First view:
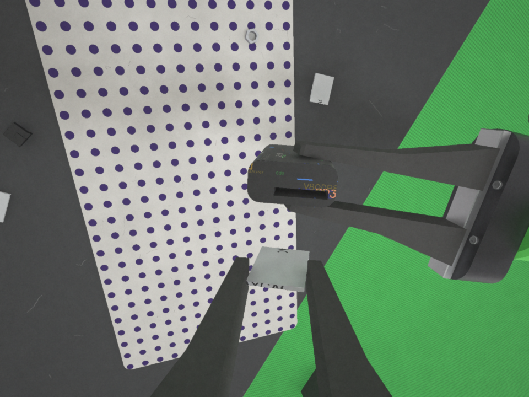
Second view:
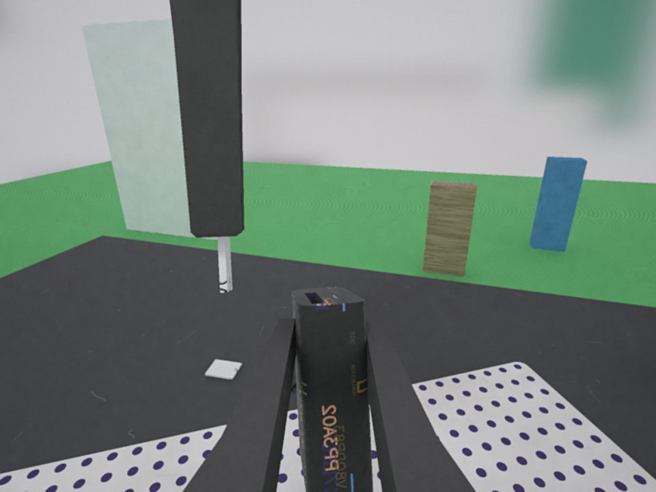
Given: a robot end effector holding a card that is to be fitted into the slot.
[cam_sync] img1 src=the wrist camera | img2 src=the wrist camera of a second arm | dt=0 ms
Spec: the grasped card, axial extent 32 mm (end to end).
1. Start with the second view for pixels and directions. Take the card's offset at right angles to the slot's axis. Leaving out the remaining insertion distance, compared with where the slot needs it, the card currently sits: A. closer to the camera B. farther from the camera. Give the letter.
B

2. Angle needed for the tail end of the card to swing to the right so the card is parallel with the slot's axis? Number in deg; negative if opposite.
1

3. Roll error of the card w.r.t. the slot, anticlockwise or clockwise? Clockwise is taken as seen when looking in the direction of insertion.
Anticlockwise

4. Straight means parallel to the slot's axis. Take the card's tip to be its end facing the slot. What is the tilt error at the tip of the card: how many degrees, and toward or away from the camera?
5° toward the camera

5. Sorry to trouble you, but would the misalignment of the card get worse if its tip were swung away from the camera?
No
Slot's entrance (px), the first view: [300, 193]
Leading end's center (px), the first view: [285, 250]
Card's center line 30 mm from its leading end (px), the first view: [275, 283]
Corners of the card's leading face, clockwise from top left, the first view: [261, 246], [309, 251], [309, 254], [261, 249]
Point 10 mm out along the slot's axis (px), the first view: [300, 199]
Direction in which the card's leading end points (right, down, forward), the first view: [0.19, -0.29, 0.94]
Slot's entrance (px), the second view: [314, 297]
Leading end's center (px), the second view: [226, 291]
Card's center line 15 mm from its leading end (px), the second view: [224, 247]
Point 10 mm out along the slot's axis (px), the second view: [312, 268]
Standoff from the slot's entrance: 3.5 mm
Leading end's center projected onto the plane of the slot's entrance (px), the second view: [227, 301]
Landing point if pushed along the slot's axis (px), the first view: [285, 247]
